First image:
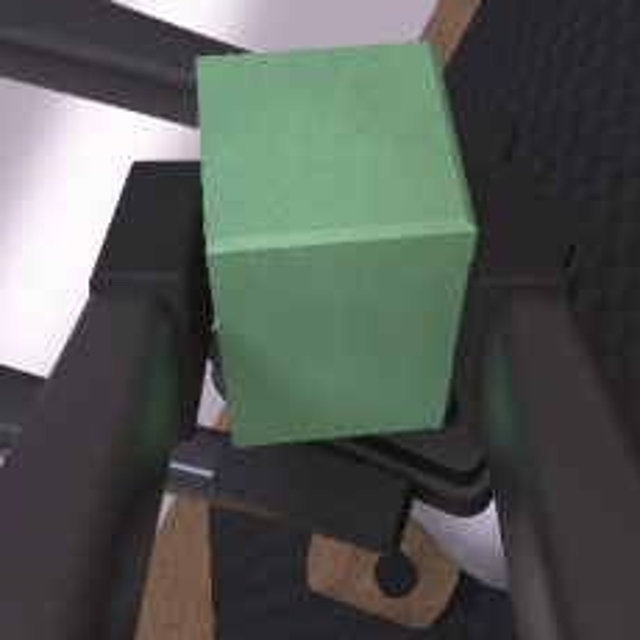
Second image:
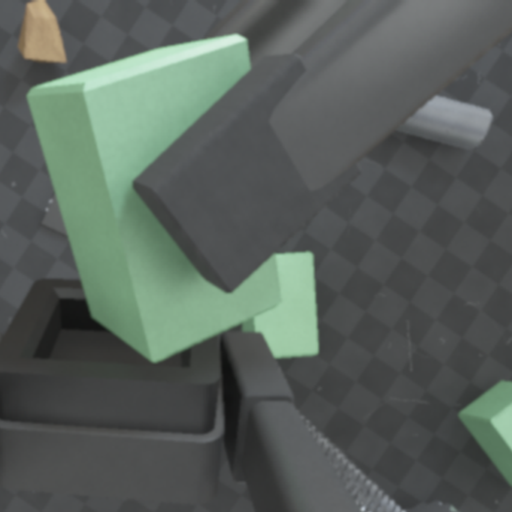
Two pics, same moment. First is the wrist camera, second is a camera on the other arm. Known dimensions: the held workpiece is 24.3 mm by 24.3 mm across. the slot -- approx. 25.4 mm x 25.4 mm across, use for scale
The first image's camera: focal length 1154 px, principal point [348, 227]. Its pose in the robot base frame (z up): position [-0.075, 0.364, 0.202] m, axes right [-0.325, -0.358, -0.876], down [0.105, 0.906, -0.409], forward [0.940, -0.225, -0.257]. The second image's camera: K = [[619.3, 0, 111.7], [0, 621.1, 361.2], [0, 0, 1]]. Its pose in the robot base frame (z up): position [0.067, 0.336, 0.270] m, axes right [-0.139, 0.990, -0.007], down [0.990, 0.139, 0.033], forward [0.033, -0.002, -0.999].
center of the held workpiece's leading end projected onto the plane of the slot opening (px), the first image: [331, 360]
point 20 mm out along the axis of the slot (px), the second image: [113, 216]
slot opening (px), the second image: [113, 322]
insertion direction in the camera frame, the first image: [0.10, 0.40, 0.91]
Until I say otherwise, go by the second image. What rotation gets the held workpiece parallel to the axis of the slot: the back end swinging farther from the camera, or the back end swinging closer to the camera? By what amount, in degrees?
closer, 2°
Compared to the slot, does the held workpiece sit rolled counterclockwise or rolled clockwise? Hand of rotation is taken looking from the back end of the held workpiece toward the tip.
counterclockwise
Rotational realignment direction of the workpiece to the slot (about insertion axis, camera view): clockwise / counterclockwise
clockwise
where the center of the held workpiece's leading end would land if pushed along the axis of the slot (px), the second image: [180, 334]
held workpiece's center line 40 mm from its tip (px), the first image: [328, 136]
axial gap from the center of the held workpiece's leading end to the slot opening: 4.0 mm
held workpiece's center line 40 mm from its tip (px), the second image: [127, 67]
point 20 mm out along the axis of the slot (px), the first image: [382, 221]
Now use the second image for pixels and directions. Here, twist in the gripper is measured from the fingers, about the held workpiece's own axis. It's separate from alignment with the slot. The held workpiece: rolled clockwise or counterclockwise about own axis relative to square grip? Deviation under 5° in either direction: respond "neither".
counterclockwise
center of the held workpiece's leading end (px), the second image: [181, 314]
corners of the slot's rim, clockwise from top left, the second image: [59, 291], [184, 296], [181, 362], [29, 353]
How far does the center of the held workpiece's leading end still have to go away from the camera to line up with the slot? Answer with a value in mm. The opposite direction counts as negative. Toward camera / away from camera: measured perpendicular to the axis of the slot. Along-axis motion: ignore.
+3.9
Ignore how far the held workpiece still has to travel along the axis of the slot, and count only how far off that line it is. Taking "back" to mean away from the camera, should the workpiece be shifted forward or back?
back
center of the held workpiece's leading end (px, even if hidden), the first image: [327, 350]
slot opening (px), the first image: [393, 285]
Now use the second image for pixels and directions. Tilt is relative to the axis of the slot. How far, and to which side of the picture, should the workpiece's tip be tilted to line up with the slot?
14° to the left
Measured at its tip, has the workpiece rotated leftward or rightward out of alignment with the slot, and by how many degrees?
Rightward, 14°
